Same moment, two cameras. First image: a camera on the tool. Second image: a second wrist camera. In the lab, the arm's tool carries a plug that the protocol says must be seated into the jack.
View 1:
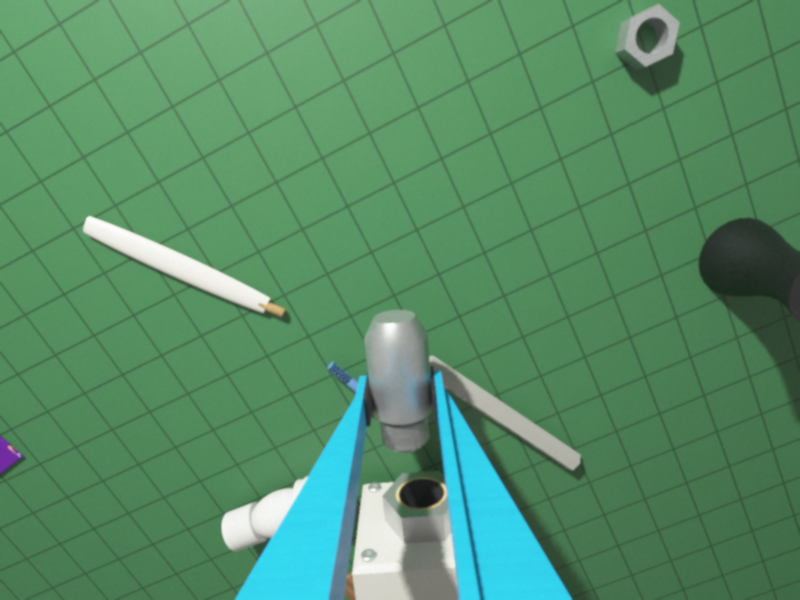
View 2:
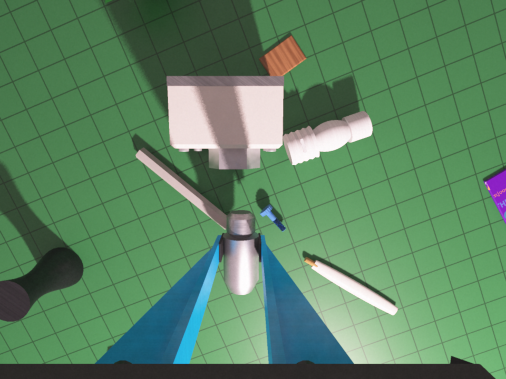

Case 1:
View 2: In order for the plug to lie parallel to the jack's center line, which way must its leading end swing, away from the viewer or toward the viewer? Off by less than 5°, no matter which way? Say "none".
none

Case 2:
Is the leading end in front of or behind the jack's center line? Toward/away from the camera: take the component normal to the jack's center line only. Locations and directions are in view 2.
in front
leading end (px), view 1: [406, 443]
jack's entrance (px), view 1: [421, 493]
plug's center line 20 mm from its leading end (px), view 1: [401, 393]
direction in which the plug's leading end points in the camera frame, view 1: [0.08, 0.95, 0.31]
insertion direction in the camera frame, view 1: [0.08, 0.95, 0.31]
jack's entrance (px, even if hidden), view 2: [234, 167]
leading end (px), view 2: [240, 212]
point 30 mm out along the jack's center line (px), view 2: [235, 216]
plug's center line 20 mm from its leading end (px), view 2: [240, 244]
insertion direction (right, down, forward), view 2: [0.00, -0.99, -0.14]
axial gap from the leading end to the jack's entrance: 0.026 m
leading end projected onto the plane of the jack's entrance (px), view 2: [240, 168]
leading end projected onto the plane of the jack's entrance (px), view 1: [411, 503]
